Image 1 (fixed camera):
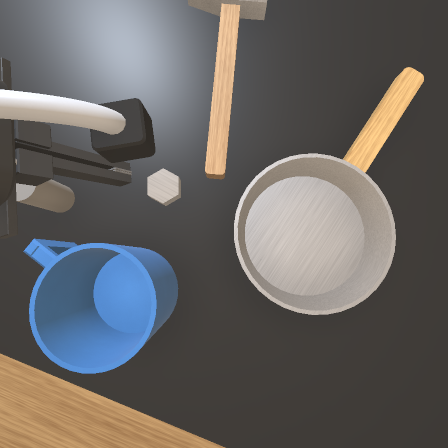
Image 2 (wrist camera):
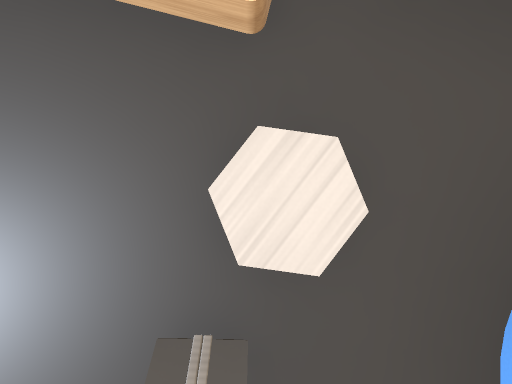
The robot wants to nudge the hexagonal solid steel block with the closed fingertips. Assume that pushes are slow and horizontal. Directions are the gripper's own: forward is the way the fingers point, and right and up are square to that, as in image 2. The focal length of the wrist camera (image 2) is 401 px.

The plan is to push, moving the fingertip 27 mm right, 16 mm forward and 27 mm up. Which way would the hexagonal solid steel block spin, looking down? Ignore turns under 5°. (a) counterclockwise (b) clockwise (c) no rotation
a
